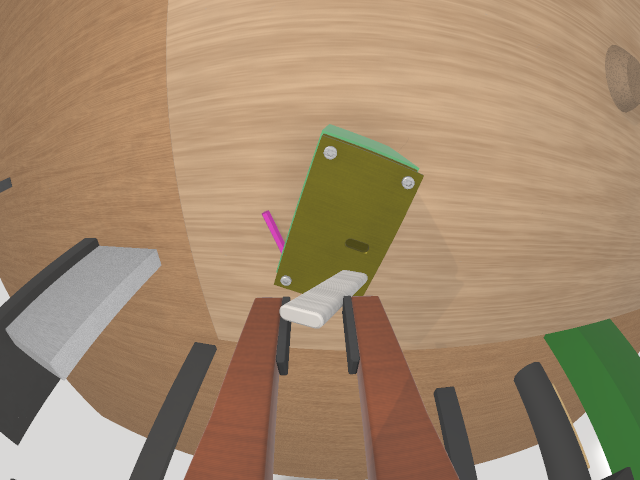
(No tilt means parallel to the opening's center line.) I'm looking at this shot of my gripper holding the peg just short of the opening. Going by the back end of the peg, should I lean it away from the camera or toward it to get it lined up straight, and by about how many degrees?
Away from the camera, 24°

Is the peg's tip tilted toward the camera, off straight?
No.

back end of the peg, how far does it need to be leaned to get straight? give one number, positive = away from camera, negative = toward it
+24°

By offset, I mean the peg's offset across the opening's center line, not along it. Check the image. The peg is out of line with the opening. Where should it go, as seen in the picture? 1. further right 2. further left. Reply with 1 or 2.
1

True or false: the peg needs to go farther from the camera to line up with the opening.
True

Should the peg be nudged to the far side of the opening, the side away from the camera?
Yes

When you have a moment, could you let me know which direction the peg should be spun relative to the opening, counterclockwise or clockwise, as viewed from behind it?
Clockwise

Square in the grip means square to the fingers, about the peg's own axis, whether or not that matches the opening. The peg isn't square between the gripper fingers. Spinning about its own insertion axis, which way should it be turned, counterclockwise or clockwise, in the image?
counterclockwise

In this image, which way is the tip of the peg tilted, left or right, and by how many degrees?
Right, 15 degrees

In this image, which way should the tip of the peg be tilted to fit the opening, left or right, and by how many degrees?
Left, 15 degrees
